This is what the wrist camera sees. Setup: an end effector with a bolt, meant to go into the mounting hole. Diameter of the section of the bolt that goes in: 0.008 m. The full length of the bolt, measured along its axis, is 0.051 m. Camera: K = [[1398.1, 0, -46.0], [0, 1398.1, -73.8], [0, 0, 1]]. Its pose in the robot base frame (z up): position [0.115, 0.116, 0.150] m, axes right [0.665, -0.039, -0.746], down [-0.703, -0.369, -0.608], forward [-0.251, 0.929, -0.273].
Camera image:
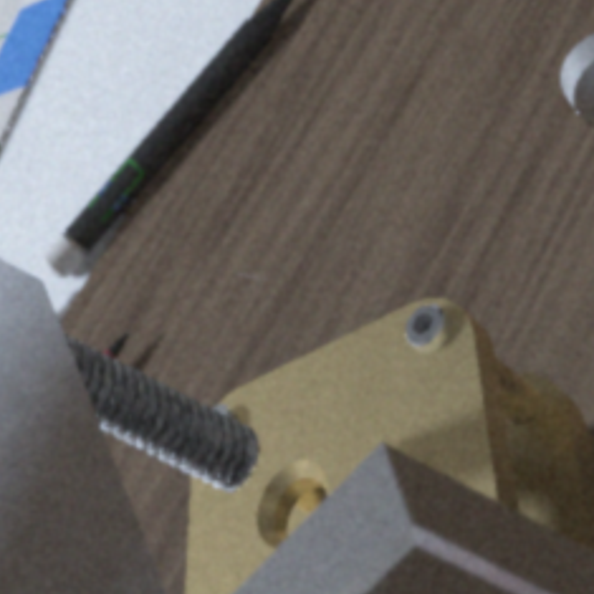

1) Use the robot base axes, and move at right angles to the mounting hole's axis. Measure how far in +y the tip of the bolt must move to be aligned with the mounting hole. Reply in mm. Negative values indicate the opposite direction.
2
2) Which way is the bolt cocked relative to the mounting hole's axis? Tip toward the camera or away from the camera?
Toward
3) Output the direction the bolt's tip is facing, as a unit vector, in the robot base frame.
[0.18, -0.03, -0.98]
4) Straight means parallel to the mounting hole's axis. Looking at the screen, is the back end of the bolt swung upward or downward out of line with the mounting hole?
downward
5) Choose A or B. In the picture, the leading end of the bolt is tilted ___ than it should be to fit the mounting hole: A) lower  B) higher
B
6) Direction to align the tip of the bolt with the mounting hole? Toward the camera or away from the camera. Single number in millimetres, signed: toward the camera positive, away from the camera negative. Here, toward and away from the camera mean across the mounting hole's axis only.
-2
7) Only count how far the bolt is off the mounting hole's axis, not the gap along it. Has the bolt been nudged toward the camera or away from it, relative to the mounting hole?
Toward it
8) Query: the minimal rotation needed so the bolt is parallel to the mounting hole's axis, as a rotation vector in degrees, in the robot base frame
[1, 10, 0]
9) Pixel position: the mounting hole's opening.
(292, 503)
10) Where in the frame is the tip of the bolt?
(240, 460)
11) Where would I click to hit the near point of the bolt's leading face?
(255, 471)
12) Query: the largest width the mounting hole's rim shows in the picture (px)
71 px
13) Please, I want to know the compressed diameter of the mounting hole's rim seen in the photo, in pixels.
47 px
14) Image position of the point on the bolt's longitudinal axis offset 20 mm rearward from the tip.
(98, 388)
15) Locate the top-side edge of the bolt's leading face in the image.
(254, 429)
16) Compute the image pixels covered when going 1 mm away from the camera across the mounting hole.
5.7
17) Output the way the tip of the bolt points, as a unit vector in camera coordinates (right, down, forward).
[0.85, 0.48, 0.20]
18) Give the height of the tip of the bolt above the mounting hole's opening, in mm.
11 mm
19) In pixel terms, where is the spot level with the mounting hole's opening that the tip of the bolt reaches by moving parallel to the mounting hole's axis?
(305, 508)
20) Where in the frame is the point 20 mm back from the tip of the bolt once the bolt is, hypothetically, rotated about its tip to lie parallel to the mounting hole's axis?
(118, 371)
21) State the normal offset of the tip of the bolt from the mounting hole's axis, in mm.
2 mm
